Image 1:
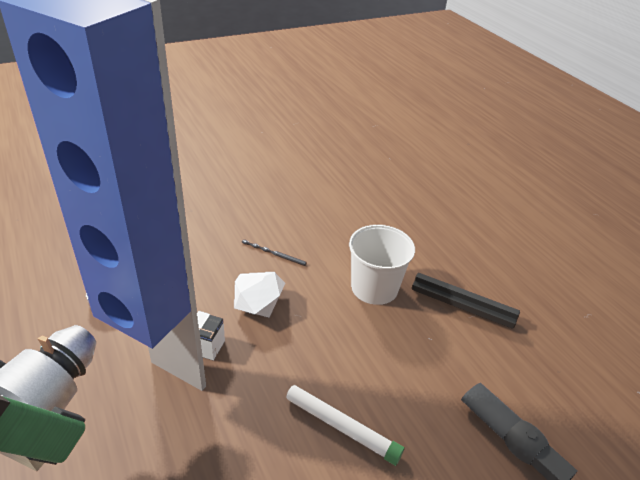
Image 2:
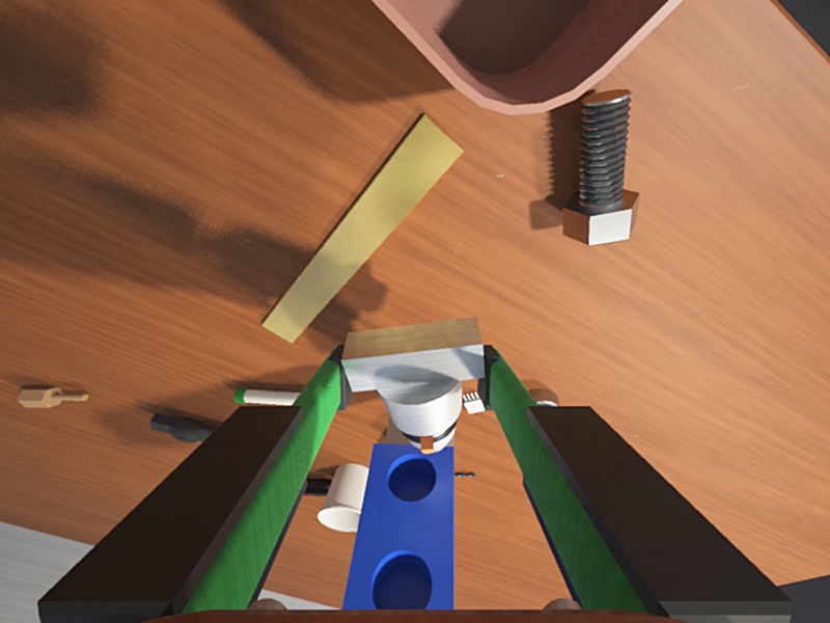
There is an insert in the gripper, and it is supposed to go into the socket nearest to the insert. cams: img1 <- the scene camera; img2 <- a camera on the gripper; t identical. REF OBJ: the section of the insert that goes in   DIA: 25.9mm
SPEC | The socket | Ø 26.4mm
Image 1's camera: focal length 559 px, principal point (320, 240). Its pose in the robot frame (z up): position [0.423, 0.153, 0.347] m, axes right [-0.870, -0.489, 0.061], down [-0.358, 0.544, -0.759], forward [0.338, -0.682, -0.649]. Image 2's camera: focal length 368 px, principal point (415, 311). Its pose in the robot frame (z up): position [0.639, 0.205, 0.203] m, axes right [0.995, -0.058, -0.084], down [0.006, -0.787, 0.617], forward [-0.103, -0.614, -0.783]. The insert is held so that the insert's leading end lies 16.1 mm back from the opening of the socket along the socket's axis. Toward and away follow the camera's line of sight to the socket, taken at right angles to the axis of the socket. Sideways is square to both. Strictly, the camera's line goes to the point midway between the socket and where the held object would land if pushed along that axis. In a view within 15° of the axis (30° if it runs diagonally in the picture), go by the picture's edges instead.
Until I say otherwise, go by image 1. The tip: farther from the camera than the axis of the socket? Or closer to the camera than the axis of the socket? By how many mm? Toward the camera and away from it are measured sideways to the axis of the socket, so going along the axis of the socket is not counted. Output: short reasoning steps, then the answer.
Image 1: tip at (84, 335), socket at (115, 310)
Image 2: tip at (432, 438), socket at (411, 476)
Let g be the gap along the axis, d the offset away from image 1's camera, and s the offset downward in image 1
s ≈ -0.4 mm
In image 1 it looks 21.5 mm out along the axis: 0.91 g + 0.41 d = 21.5
In image 2 it looks 13.2 mm across the axis (right is positive): 0.77 d - 0.63 s = 13.2
Solving: g = 16.1 mm, d = 16.8 mm
So: 16.8 mm farther

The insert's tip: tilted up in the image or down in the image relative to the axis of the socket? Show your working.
Tip at (84, 335)
30 mm back along its center line: (45, 376)
If it were straight, that would be at (40, 372)
The difference has a component of 6.0 px down in the image
At about 1.9 px/mm, that's 6.0 / 1.9 = 3.2 mm
Its back end leans asin(3.2 / 30) = 6° that way, so its tip points up in the image
So: Up
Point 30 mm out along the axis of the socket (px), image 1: (73, 345)
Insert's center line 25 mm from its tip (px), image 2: (425, 407)
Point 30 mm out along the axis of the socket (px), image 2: (407, 444)
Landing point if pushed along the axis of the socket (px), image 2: (433, 455)
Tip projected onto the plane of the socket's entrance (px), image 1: (105, 317)
